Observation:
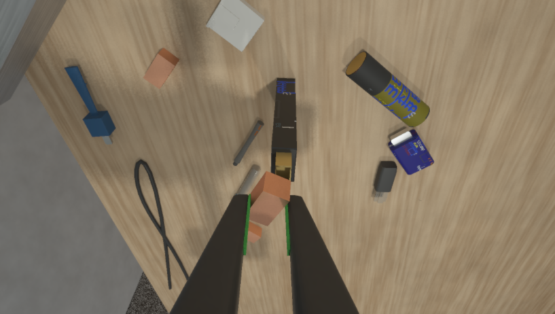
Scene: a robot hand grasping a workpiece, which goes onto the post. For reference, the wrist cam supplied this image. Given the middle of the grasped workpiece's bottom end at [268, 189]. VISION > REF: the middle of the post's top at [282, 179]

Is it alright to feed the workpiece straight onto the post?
Not yet. Swing the workpiece's tail end 3 deg right and 6 deg towards the camera, pivoting on its leading end. Turn it 25 deg counterclockwise, as seen from its tail end. Shift the workpiece 7.3 mm right. Then guide it straight on.
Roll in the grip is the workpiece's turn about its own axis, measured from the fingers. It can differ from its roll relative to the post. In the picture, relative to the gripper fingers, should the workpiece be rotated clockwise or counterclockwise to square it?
It should be rotated counterclockwise.
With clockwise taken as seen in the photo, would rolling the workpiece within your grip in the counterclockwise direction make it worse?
No
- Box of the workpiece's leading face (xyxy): [247, 170, 291, 206]
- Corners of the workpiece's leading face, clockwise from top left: [266, 170], [291, 180], [270, 206], [247, 197]
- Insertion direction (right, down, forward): [0.03, -0.61, 0.79]
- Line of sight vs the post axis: 41 deg
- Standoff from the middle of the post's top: 8.9 mm
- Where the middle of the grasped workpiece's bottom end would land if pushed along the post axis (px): [269, 178]
